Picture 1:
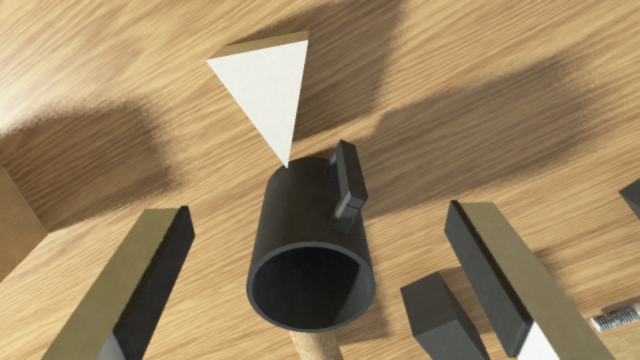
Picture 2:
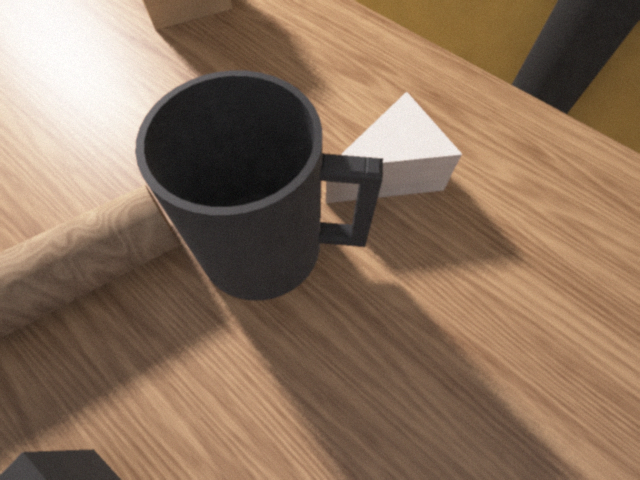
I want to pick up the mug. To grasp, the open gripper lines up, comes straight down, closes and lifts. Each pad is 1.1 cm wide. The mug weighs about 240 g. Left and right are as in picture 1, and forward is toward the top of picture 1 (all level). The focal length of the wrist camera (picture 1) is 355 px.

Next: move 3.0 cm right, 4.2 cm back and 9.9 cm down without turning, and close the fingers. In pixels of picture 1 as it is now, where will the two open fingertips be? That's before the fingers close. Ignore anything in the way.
[307, 173] and [427, 171]

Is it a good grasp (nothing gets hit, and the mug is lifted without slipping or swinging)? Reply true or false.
false

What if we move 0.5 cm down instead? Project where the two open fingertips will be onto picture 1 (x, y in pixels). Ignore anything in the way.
[197, 209] and [440, 204]

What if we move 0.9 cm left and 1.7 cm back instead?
[172, 267] and [405, 262]
